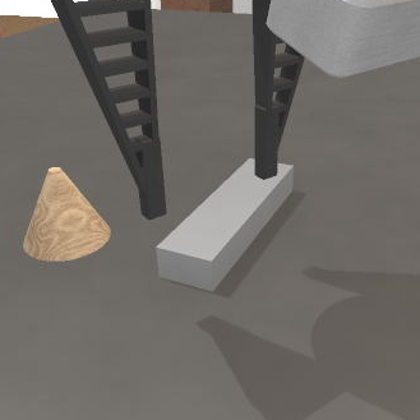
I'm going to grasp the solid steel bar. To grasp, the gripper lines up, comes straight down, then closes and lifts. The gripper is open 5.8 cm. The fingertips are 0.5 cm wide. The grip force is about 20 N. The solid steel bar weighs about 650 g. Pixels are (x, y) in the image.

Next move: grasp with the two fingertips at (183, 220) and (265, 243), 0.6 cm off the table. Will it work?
Yes
